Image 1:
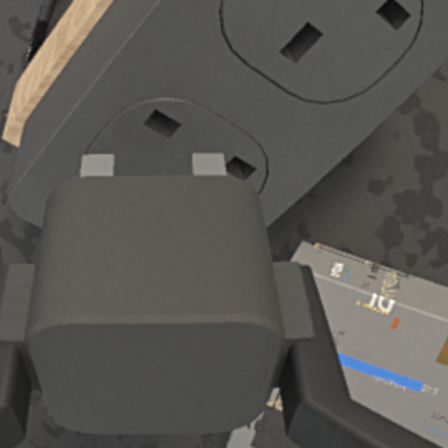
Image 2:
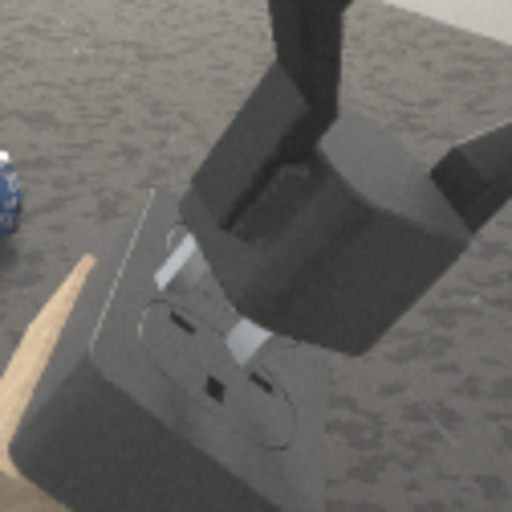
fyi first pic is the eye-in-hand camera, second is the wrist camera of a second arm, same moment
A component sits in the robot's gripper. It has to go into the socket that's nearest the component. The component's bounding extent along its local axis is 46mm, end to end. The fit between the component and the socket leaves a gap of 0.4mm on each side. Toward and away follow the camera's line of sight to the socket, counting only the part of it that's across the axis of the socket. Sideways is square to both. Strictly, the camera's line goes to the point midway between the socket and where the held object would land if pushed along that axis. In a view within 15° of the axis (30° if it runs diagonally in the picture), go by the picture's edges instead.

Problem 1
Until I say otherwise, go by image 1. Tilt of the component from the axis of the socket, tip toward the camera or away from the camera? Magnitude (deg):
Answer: 1° toward
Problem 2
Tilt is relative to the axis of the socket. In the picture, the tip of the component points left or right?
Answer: right
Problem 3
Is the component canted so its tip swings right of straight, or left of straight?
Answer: Right
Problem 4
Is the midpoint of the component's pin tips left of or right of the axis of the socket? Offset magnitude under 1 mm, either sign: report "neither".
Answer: left
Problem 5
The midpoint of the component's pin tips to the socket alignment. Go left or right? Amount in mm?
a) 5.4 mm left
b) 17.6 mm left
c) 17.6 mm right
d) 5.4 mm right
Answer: d
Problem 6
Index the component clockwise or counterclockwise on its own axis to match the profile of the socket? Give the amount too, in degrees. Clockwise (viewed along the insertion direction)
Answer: 37° clockwise
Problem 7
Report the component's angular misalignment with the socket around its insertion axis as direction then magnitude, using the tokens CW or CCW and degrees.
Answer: CCW 37
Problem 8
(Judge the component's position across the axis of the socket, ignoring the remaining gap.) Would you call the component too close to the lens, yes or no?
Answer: Yes
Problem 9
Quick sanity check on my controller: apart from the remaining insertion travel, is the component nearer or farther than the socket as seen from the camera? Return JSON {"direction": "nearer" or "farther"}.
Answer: {"direction": "nearer"}
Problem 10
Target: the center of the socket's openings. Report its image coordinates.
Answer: [176, 174]
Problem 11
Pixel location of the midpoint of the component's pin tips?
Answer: [153, 194]
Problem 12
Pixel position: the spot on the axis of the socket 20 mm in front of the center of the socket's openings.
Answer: [183, 238]
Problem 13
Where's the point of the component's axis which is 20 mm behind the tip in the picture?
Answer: [154, 266]
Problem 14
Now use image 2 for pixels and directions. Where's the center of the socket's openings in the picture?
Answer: [218, 373]
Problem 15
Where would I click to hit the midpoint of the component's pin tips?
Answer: [223, 331]
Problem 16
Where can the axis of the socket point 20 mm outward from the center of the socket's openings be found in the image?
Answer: [280, 306]
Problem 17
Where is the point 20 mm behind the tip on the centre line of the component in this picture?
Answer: [284, 261]
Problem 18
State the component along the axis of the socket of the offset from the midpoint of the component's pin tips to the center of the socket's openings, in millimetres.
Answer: 8.8
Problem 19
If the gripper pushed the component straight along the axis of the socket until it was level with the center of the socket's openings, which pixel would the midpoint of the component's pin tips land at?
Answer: [196, 360]
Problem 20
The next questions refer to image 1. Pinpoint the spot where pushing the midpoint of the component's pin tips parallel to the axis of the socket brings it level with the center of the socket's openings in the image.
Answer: [151, 167]
